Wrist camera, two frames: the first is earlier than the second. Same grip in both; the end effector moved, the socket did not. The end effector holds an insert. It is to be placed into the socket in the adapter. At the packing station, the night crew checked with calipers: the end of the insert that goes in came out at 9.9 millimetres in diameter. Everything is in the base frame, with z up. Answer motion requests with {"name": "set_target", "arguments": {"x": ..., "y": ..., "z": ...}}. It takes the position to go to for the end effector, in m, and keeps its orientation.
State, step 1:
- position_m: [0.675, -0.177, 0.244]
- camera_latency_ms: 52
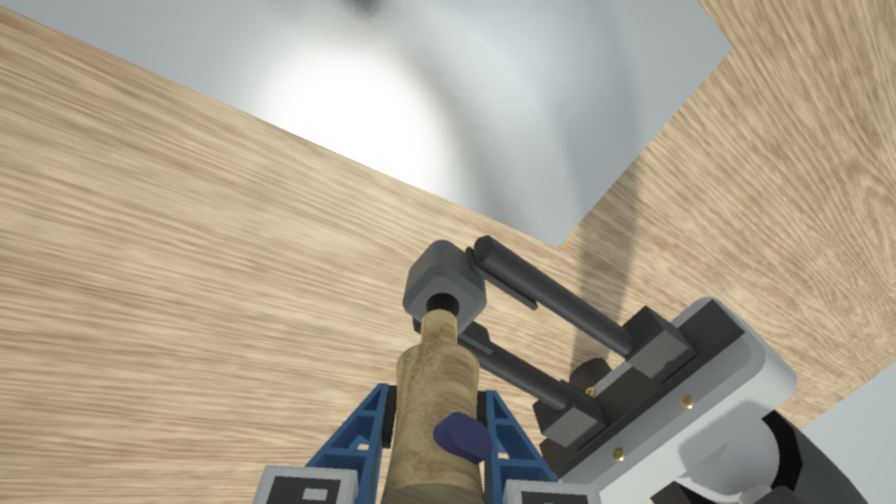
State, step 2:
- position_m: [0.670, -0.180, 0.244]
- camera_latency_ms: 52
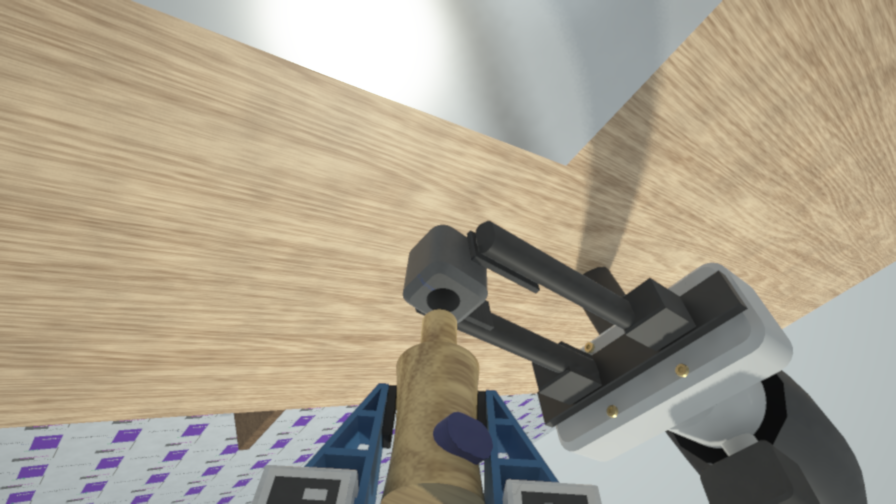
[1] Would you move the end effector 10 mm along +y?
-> {"name": "set_target", "arguments": {"x": 0.670, "y": -0.170, "z": 0.244}}
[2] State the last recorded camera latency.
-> 52 ms
